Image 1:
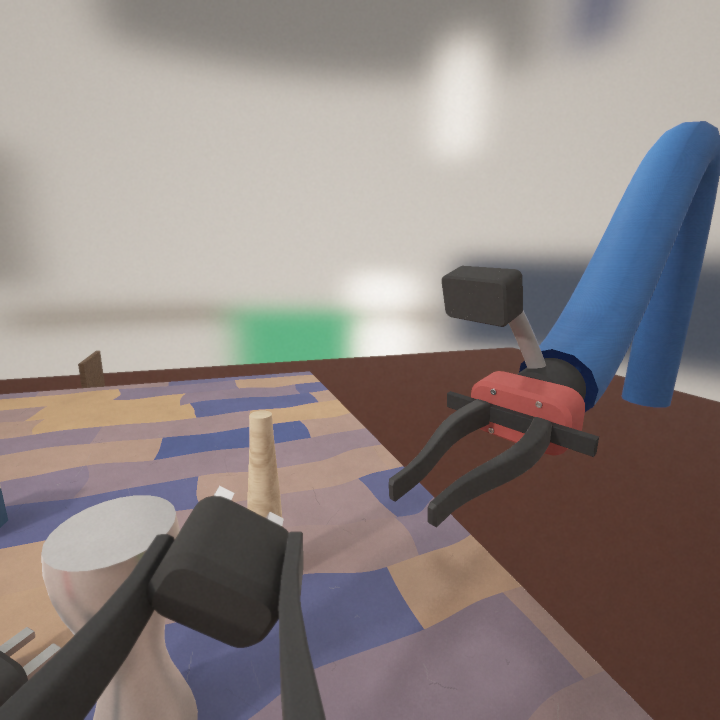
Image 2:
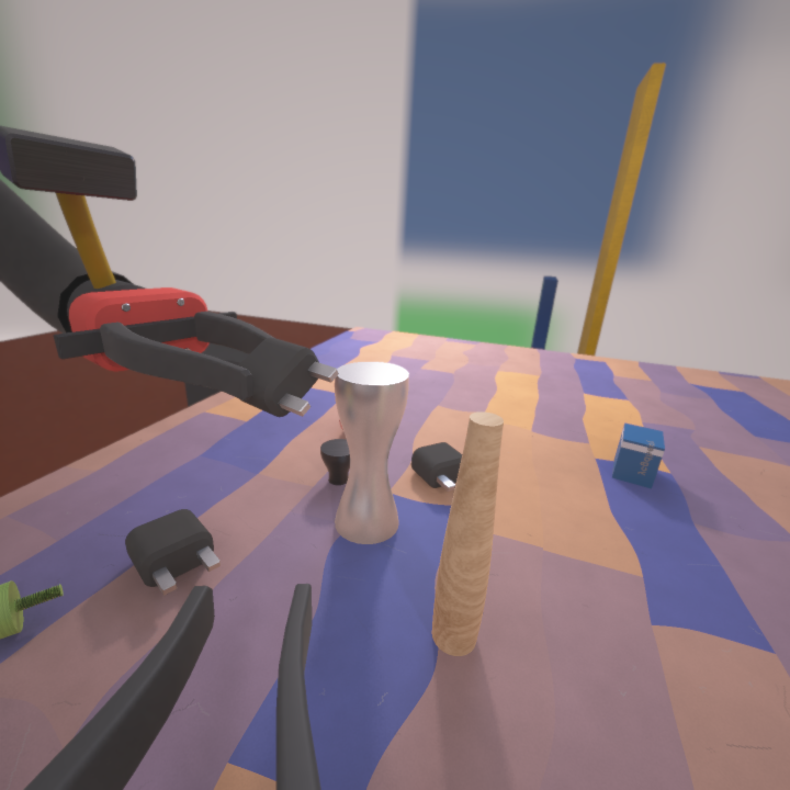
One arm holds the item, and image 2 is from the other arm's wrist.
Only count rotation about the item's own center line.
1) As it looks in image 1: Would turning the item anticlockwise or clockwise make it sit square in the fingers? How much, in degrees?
anticlockwise, 32 degrees
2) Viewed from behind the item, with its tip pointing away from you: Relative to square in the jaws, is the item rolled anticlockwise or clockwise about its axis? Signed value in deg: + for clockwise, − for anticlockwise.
32
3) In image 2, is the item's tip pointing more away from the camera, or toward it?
toward
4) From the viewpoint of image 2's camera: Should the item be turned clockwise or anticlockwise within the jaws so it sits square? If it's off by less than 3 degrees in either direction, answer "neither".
clockwise
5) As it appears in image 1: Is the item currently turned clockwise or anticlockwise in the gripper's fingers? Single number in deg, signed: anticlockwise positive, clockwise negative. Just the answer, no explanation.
-32
